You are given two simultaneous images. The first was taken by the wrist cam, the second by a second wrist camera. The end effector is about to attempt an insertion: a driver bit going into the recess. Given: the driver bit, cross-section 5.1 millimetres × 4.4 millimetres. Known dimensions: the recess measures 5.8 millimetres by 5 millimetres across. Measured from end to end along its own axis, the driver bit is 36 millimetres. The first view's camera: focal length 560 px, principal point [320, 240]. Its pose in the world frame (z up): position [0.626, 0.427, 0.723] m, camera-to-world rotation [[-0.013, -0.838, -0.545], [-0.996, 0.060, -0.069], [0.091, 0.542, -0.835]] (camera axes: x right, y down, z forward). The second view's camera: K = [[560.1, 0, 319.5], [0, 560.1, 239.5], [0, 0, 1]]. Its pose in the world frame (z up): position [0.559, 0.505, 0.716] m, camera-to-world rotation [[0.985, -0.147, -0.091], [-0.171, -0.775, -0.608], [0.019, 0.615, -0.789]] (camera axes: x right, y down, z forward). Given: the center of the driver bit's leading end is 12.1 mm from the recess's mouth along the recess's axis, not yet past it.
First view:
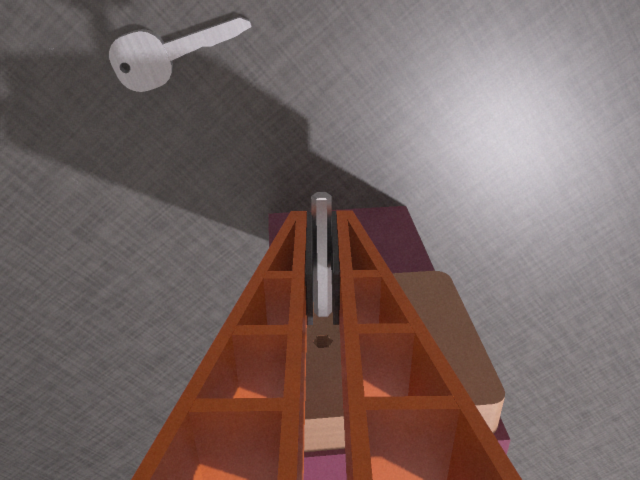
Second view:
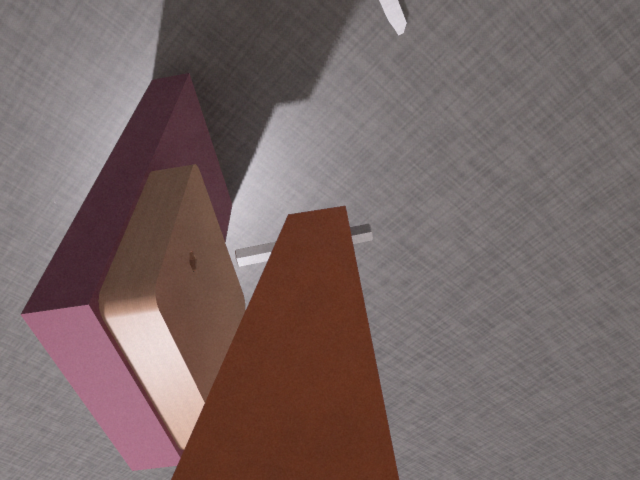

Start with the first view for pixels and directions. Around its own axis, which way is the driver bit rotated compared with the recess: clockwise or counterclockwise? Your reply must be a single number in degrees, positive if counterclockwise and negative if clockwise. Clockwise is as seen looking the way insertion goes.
-5.0
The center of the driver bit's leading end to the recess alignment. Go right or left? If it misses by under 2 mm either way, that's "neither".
neither
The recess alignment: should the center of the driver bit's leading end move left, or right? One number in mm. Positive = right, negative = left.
0
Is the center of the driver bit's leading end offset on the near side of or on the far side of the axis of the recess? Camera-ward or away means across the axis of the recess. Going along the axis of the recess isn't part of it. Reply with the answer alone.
Near side
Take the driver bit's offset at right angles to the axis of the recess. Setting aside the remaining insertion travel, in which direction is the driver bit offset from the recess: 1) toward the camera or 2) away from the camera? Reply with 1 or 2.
1
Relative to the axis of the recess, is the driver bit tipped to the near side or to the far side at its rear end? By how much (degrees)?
Far side, 5.0°
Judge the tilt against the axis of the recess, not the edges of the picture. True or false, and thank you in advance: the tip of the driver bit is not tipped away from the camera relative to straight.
True
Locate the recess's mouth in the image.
[322, 341]
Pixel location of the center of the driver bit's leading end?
[322, 312]
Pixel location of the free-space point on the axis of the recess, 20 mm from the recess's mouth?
[322, 287]
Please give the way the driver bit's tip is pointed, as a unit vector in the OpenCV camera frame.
[0.01, 0.88, 0.47]
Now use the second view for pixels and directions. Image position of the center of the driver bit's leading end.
[237, 258]
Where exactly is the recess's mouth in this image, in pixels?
[193, 261]
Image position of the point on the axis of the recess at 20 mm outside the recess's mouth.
[266, 250]
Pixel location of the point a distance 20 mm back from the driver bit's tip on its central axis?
[312, 243]
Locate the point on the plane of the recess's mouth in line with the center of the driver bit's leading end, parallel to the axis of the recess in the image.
[192, 264]
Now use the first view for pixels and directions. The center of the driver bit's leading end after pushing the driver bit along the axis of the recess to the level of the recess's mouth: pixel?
[323, 344]
